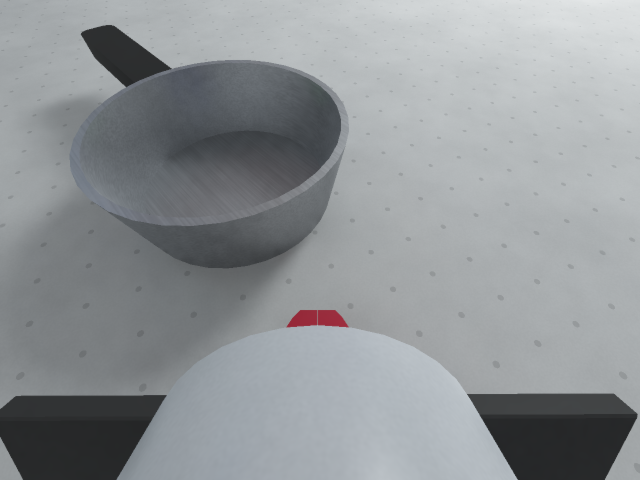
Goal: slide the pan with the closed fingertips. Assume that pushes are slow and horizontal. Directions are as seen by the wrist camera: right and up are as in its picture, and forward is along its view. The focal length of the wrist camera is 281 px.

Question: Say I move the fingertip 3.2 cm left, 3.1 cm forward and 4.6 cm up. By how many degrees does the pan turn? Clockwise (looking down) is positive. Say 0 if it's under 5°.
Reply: 0

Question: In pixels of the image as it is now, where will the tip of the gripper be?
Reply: [254, 206]

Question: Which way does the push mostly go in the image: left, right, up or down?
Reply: up

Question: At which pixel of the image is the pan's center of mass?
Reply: [223, 159]

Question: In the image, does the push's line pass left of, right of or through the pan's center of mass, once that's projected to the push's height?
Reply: Through it
